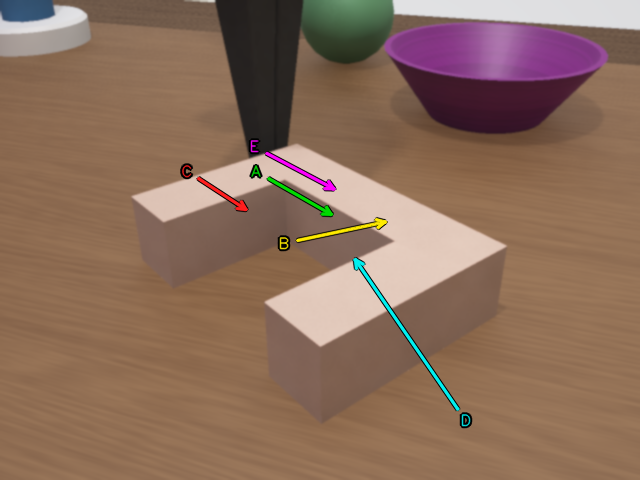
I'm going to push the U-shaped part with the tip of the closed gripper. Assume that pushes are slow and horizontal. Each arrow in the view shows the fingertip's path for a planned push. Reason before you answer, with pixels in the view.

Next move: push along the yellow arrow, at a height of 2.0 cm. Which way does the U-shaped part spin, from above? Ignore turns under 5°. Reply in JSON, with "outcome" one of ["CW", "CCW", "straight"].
Center of mass: (322, 246)
Path: (297, 240) to (385, 221)
Looking along the push, its line passes 0.2 cm right of the center of mass.
That leaves almost no lever to turn it.
Answer: {"outcome": "straight"}
